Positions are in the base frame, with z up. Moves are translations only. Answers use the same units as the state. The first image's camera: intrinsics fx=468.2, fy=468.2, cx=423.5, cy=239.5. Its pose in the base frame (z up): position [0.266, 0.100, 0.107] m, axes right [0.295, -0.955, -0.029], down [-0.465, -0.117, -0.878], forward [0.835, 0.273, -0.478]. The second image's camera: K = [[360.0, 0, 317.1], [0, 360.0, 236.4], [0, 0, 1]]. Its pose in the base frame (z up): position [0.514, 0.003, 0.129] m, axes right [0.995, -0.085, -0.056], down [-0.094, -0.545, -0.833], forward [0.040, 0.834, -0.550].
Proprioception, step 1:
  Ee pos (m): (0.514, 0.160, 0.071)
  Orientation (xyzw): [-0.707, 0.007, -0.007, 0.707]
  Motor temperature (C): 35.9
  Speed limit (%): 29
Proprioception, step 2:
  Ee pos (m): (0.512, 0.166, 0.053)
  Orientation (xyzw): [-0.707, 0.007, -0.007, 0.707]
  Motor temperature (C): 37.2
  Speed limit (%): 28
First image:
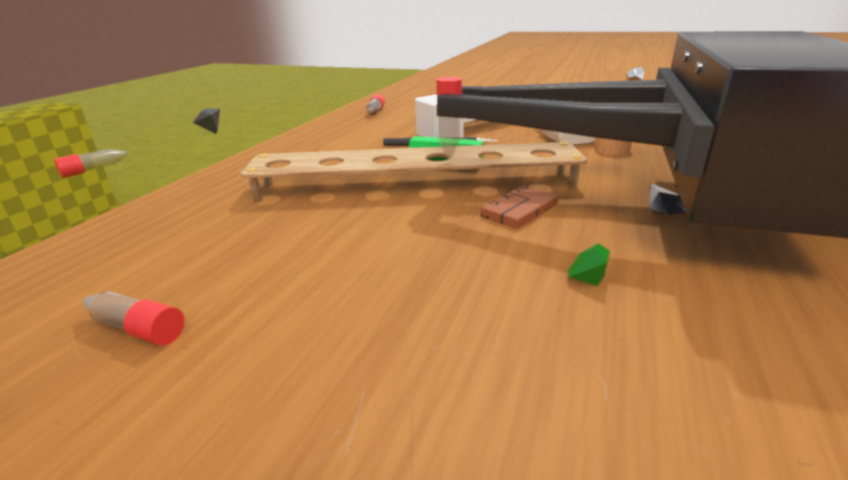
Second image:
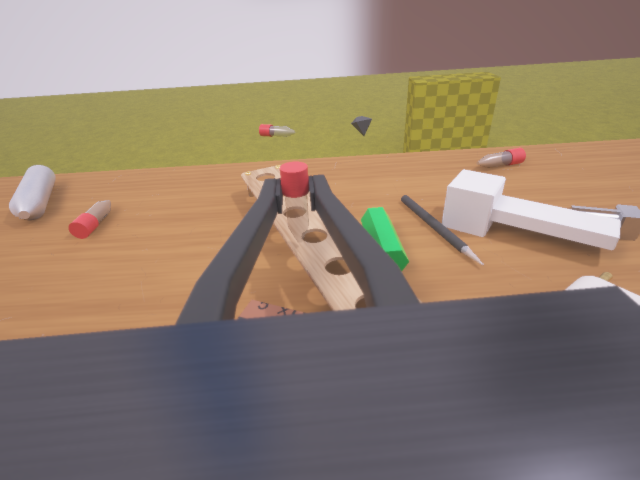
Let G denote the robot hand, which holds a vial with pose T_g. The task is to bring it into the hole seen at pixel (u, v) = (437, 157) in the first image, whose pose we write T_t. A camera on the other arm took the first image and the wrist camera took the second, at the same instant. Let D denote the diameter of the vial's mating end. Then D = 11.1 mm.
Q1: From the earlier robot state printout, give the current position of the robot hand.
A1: (0.512, 0.166, 0.053)
